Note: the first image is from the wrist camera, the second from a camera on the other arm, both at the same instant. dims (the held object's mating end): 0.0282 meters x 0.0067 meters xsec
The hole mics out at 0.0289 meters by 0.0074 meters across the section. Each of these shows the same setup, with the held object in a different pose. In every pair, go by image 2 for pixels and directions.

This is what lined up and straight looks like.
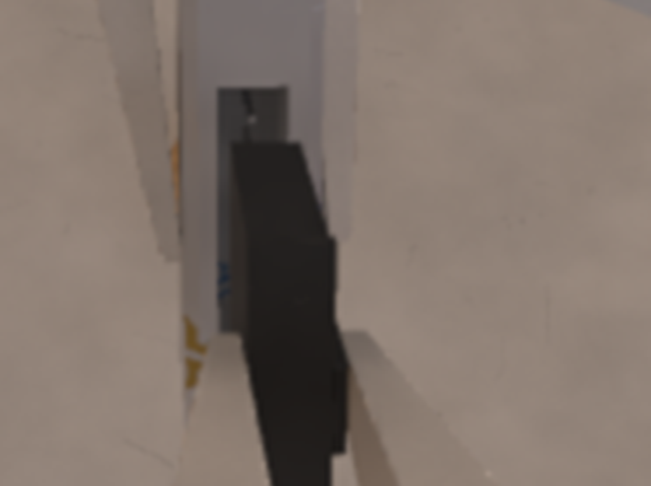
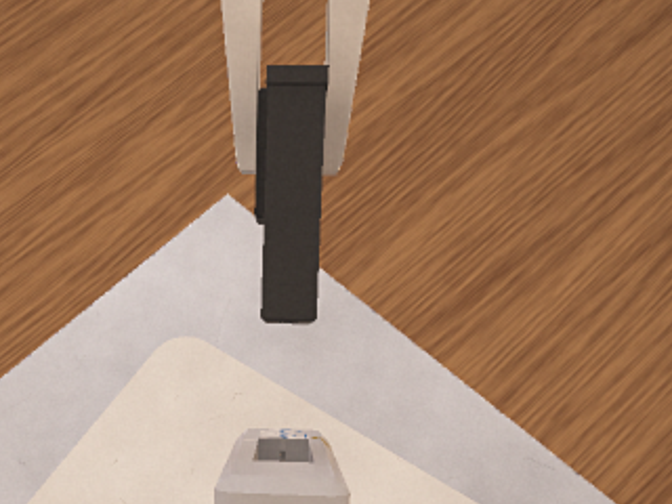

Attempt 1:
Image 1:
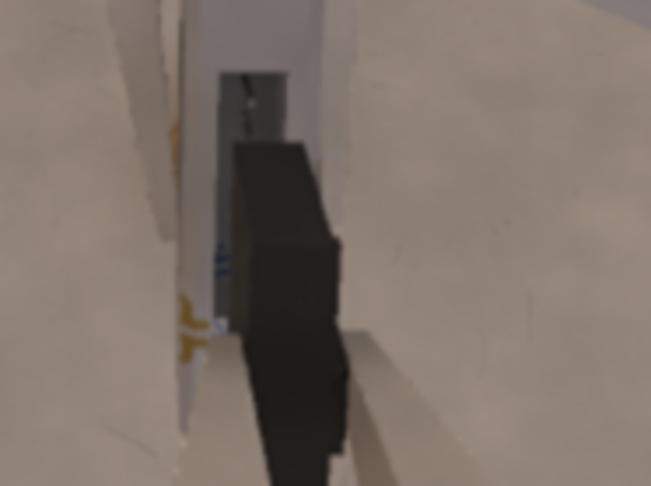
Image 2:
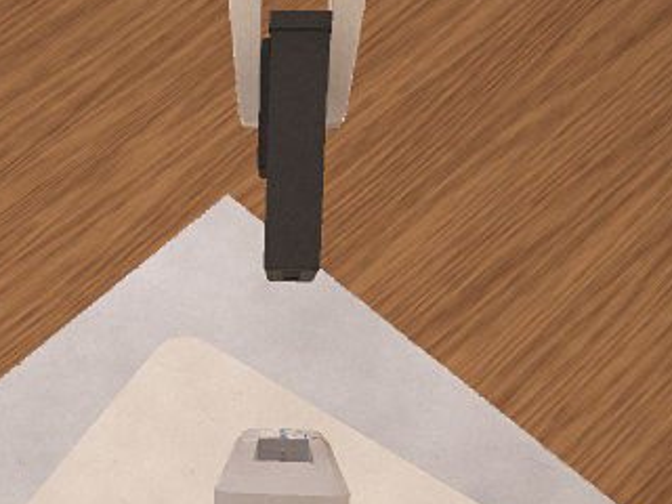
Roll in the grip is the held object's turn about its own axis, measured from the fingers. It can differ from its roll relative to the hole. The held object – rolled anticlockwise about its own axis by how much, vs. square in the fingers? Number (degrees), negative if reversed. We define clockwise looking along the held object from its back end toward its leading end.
-2

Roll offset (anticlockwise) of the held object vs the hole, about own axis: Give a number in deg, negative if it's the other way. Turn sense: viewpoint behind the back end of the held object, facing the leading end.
0

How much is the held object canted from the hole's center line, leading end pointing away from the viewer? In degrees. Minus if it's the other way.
0
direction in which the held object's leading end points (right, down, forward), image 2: [-0.02, 0.99, 0.13]
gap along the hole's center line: 23.0 mm
